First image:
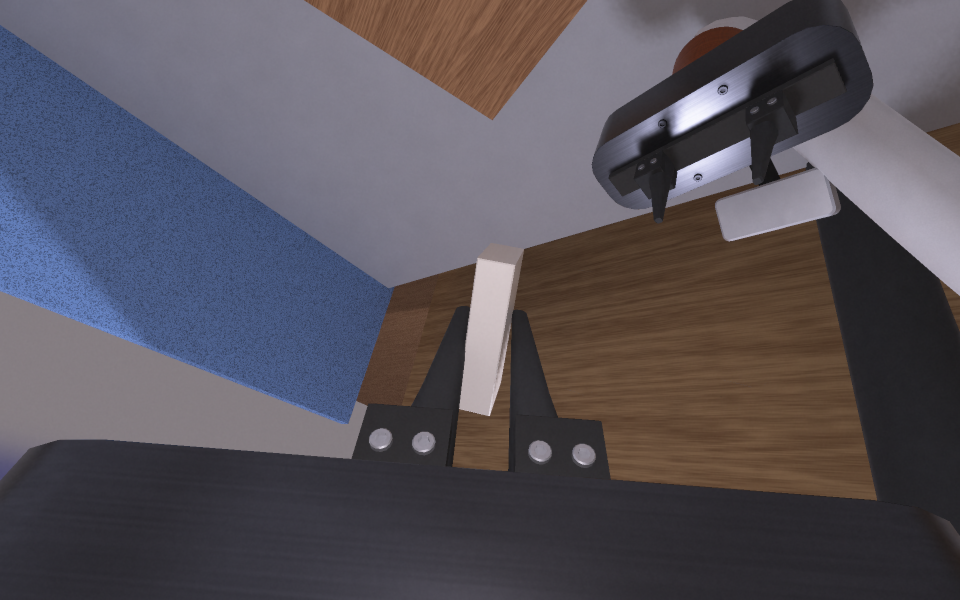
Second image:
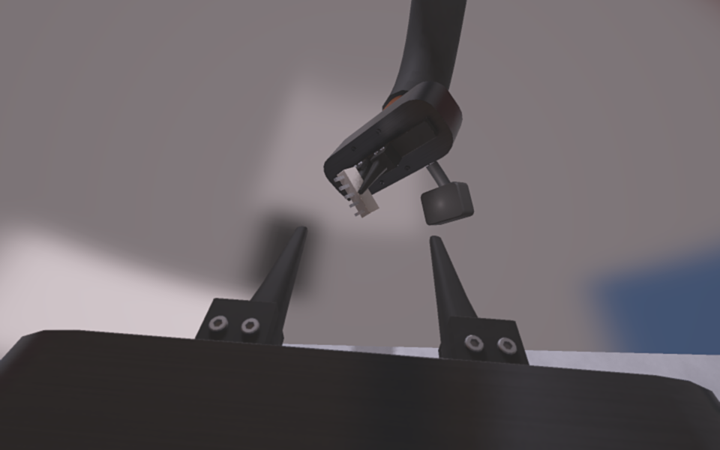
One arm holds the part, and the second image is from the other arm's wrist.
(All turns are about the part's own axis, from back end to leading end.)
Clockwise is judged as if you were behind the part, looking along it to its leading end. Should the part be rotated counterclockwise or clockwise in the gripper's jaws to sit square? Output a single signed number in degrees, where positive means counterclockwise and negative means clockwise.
+5
